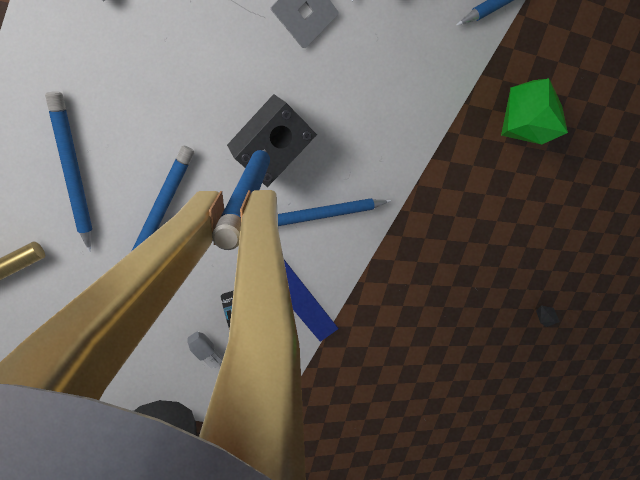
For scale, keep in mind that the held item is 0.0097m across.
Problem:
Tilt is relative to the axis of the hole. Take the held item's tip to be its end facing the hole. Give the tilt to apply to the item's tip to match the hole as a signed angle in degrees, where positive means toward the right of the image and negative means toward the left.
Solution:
-18°

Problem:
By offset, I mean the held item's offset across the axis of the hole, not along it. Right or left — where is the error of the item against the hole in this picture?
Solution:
Left

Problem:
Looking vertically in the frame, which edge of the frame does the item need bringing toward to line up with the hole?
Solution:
The bottom edge
